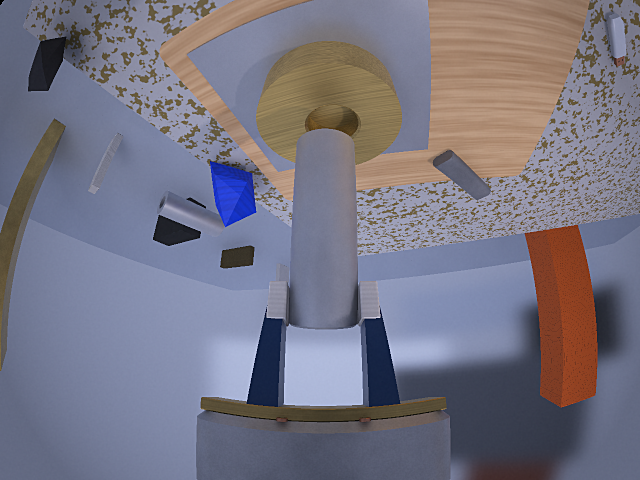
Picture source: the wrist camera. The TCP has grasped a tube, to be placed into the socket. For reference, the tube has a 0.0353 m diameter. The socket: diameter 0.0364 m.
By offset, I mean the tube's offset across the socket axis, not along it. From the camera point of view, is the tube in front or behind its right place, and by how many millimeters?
In front, 8.9 mm
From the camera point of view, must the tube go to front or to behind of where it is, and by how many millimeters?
To behind, 8.9 mm
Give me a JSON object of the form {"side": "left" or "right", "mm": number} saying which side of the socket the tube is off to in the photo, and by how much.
{"side": "left", "mm": 5.1}
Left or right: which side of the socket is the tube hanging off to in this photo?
left
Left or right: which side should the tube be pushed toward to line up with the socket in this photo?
right
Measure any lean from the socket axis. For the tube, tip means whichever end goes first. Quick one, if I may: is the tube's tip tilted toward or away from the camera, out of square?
Toward
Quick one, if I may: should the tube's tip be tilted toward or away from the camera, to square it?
Away
